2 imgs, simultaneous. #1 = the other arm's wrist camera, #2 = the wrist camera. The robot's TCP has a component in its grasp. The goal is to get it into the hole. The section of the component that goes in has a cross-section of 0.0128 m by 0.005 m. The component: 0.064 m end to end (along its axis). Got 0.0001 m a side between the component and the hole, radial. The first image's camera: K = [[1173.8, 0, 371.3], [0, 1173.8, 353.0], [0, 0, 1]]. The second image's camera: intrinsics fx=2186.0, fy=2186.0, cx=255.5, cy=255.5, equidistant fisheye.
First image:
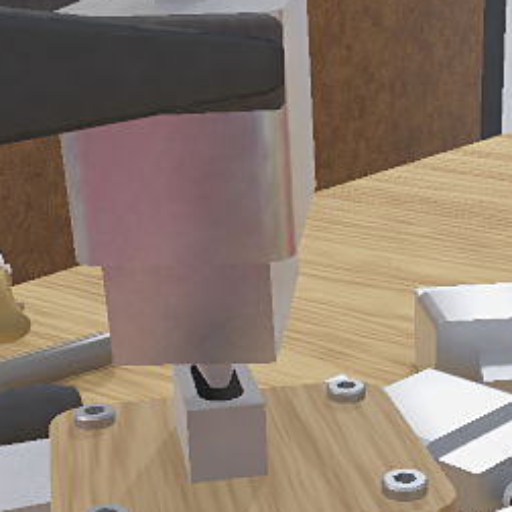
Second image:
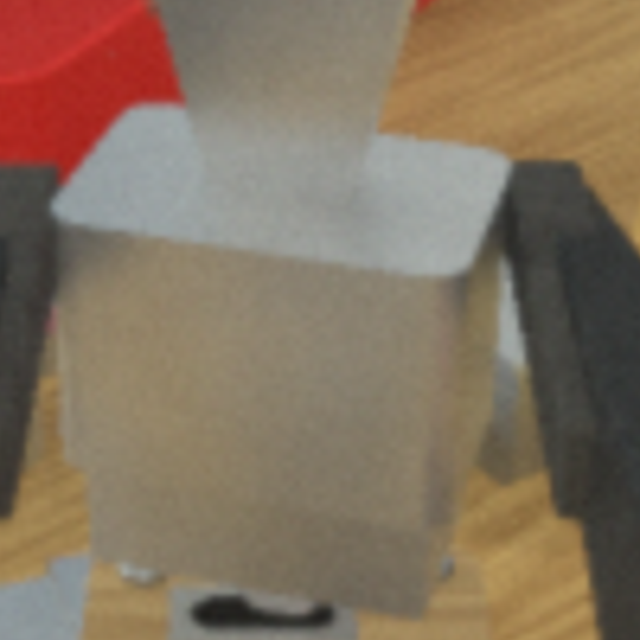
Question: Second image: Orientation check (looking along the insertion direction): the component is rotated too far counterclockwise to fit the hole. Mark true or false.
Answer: False
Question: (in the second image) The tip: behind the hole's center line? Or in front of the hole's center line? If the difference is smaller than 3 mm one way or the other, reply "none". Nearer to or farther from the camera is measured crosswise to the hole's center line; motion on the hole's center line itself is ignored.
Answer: none
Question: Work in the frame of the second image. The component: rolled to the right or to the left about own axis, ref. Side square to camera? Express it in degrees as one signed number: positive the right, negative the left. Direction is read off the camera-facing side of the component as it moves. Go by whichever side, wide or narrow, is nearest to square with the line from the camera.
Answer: -15
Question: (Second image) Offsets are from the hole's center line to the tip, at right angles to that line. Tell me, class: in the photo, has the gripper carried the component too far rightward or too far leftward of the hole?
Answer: It has carried it too far rightward.
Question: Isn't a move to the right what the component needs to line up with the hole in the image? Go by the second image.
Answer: No
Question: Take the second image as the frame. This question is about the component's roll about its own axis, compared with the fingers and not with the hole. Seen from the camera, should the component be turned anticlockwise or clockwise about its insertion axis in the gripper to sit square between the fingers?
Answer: Anticlockwise
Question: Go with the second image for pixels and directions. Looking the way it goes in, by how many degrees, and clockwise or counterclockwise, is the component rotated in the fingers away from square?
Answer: It's rotated 16° clockwise away from square.
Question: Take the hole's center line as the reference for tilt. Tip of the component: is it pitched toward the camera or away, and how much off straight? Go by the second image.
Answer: Away, 2°
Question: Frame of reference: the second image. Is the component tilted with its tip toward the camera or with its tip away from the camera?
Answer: It's tilted 2° with its tip away from the camera.
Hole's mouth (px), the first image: [216, 379]
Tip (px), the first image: [221, 378]
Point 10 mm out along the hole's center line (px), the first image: [211, 297]
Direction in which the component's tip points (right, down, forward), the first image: [0.03, 0.93, 0.38]
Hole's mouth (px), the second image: [262, 613]
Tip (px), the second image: [279, 604]
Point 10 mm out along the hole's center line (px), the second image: [262, 520]
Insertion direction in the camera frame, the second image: [0.01, 0.88, 0.47]
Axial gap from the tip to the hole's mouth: 0.7 mm
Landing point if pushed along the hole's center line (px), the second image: [279, 610]
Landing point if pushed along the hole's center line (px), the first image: [221, 384]
